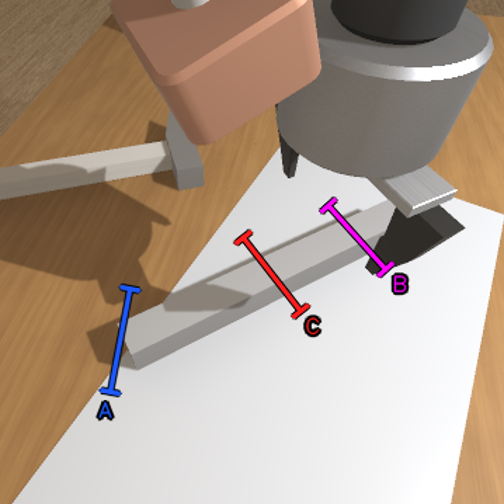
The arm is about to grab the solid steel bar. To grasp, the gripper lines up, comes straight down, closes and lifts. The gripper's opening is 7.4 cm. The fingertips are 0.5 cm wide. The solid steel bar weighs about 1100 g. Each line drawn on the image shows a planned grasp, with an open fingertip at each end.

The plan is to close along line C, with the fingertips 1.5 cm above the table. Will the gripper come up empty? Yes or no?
No
